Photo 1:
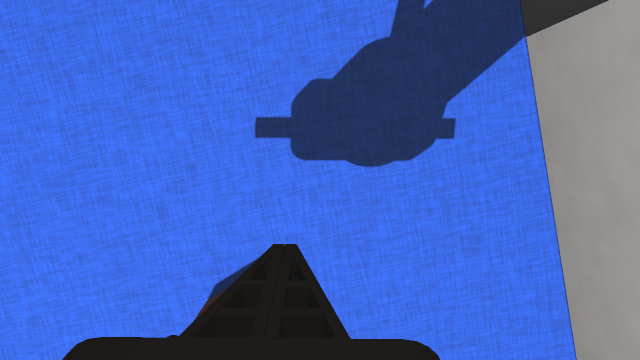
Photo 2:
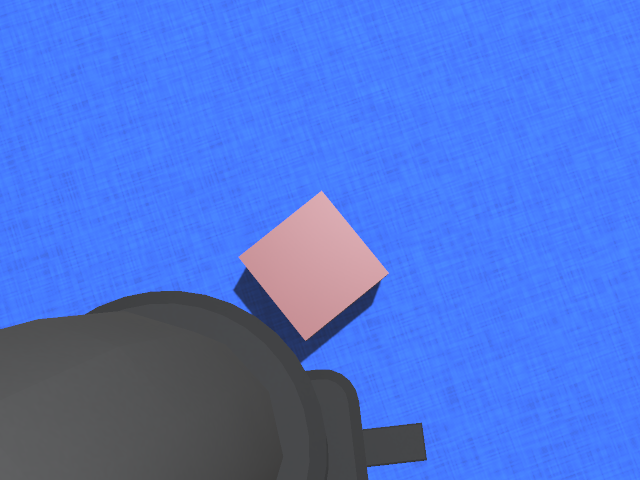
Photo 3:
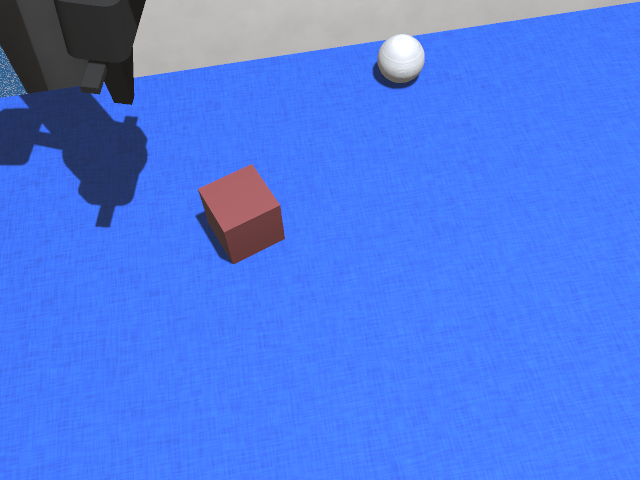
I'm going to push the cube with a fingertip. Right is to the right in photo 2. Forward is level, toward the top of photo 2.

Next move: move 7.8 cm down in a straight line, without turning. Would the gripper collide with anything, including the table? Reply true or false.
false
